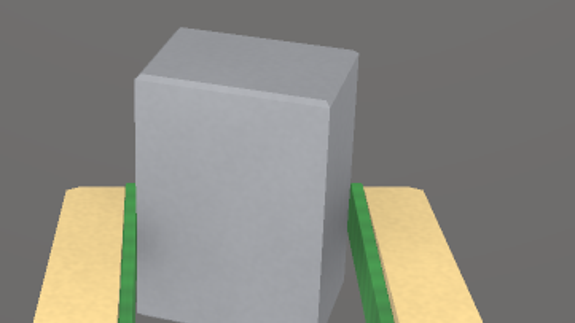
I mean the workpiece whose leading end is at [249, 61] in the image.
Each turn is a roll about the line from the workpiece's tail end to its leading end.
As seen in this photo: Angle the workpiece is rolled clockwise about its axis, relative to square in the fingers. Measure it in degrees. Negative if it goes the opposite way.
19

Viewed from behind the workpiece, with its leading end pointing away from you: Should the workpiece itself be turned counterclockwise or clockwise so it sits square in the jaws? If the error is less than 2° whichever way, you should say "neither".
Clockwise

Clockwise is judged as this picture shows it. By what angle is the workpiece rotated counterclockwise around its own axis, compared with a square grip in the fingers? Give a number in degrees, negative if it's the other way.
-19

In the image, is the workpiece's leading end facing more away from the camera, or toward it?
Toward
